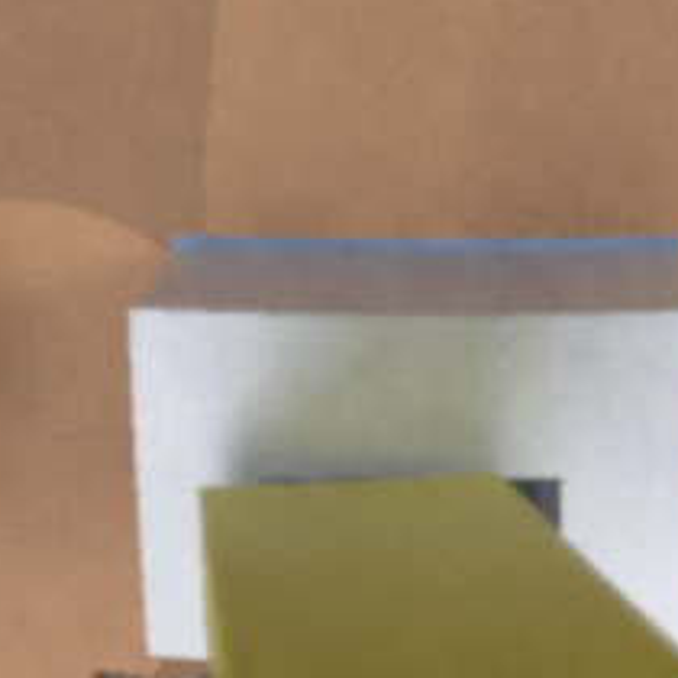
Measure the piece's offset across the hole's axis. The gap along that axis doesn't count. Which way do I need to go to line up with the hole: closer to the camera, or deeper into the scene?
Deeper into the scene.

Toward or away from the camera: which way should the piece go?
Away from the camera

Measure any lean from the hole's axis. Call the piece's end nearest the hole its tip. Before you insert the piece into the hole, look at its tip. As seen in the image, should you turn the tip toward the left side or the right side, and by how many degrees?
The right side, 10.9 degrees

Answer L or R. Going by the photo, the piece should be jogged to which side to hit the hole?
R

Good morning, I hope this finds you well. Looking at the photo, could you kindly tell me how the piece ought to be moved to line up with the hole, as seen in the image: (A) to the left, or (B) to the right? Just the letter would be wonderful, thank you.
B

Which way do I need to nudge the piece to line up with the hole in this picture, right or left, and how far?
Right, 5.2 mm

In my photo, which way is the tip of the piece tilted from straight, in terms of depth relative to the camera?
Away from the camera
